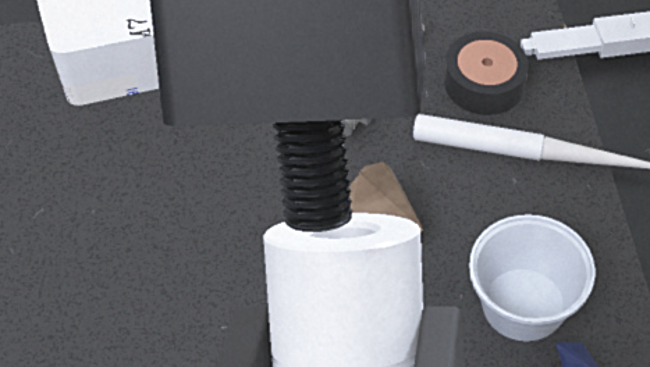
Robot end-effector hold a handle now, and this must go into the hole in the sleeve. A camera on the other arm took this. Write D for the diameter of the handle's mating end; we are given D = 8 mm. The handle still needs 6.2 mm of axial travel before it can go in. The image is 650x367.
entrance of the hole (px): (342,229)
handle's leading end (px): (318,220)
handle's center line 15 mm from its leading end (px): (306,93)
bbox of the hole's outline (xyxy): [308, 222, 376, 237]
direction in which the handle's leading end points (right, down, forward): [0.02, 0.92, 0.39]
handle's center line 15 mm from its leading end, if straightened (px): (311,89)
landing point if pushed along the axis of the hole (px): (322,272)
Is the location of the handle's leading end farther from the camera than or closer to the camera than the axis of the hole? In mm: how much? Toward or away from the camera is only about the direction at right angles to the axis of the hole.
21.7 mm closer
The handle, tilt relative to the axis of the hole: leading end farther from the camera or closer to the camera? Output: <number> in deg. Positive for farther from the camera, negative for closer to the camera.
+8
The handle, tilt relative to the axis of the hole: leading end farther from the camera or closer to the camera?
farther
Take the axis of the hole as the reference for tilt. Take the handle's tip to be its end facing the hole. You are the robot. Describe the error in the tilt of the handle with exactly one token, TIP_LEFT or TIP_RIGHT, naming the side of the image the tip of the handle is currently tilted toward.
TIP_RIGHT
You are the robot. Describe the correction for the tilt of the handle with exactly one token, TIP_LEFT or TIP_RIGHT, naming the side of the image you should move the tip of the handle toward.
TIP_LEFT
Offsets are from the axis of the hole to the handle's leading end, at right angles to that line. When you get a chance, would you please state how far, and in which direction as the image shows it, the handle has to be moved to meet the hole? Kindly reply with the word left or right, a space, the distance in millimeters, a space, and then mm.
right 2.8 mm
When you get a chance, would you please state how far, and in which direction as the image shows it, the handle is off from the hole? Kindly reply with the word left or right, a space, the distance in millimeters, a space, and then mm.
left 2.8 mm
